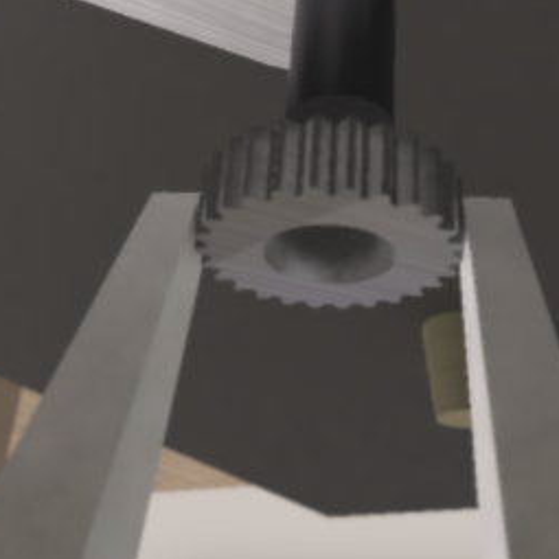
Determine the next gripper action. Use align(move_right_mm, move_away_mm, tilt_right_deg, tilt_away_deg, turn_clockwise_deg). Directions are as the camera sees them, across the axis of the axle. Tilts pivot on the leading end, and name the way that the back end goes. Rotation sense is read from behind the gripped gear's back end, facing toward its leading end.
align(0.5, 0.5, 0, 0, 0)
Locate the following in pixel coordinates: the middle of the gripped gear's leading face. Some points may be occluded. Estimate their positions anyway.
(332, 189)
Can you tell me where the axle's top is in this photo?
(339, 127)
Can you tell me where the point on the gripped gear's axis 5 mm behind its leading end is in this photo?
(331, 229)
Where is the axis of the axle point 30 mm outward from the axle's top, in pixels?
(328, 377)
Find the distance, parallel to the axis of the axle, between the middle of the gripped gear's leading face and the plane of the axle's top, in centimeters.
0.87 cm
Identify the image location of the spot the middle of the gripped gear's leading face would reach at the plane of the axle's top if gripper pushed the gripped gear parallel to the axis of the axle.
(335, 125)
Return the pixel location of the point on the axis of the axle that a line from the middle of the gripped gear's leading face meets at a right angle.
(336, 192)
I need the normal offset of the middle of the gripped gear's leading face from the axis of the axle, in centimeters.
0.07 cm
